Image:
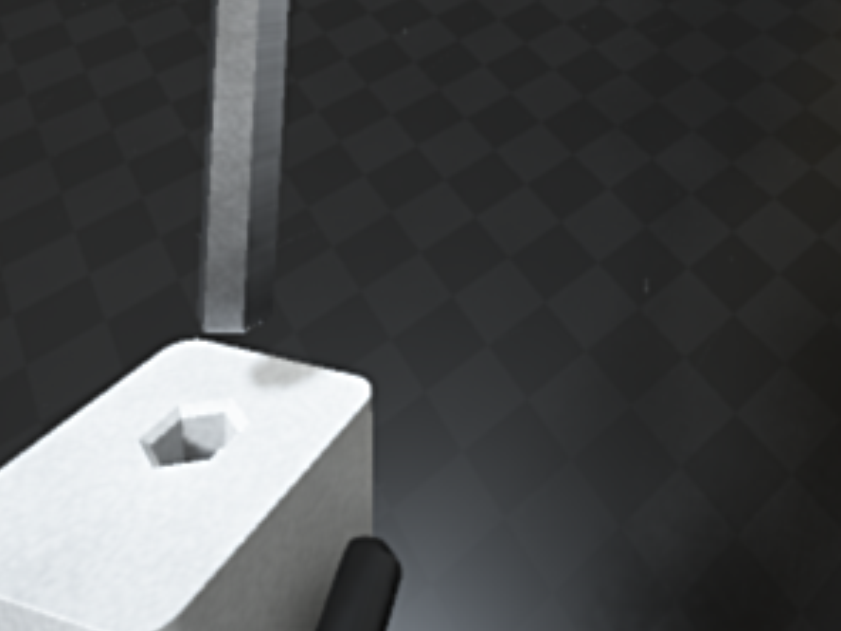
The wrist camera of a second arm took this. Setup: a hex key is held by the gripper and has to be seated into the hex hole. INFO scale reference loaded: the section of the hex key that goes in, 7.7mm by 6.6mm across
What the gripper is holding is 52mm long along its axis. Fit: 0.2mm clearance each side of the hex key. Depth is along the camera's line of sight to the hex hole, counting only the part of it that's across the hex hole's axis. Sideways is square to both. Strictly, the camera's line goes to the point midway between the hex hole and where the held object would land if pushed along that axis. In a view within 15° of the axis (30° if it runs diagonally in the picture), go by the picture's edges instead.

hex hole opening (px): (194, 431)
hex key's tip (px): (235, 318)
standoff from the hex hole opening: 8.2 mm
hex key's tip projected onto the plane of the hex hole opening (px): (237, 386)
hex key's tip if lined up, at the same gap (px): (191, 358)
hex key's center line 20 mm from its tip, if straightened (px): (228, 143)
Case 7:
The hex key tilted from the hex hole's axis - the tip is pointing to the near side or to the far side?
near side
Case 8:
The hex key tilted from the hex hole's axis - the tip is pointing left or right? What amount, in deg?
4° left
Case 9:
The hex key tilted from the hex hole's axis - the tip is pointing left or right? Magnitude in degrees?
4° left
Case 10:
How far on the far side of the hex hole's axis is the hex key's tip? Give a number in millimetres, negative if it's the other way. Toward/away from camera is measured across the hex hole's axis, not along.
5.3
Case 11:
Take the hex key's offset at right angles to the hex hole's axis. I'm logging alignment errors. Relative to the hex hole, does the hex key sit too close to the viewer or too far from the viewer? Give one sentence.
It sits too far from the viewer.
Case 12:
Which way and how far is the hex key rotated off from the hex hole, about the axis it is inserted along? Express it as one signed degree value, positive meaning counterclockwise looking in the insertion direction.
-8°
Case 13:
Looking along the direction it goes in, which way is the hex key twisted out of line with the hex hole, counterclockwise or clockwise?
It's twisted 8° clockwise out of line.
